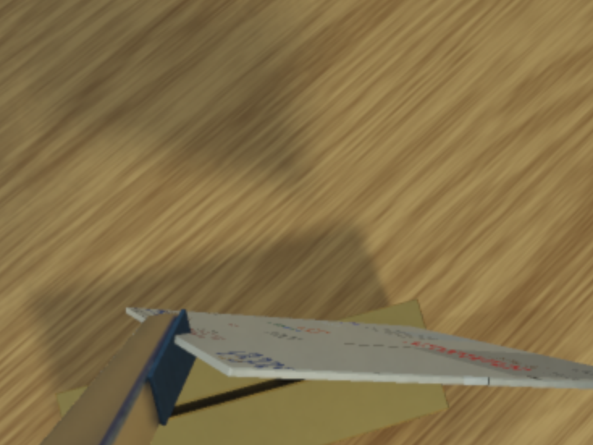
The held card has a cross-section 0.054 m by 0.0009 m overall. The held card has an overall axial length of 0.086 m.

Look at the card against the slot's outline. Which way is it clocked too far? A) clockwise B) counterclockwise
A

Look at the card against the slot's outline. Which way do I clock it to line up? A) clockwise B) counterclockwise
B

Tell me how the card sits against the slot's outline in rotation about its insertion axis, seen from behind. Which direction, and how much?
Clockwise, 18 degrees

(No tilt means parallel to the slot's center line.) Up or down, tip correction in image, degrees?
Down 12°

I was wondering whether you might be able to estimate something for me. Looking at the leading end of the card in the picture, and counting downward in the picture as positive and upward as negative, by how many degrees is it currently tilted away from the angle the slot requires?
-12°

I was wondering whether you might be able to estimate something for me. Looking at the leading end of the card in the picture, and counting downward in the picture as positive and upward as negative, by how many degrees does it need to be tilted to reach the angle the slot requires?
+12°

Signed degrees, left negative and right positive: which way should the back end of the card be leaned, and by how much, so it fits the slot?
-15°

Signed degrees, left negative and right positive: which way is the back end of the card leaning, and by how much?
+15°

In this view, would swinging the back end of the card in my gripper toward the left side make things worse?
No

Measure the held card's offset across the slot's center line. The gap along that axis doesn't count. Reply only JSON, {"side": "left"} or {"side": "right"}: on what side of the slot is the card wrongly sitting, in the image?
{"side": "left"}

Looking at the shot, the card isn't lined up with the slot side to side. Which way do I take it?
Right

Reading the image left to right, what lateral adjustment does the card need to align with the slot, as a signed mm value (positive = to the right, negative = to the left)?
+1.9 mm

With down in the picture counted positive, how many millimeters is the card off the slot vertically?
-8.9 mm

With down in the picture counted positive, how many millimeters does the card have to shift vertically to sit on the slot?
8.9 mm
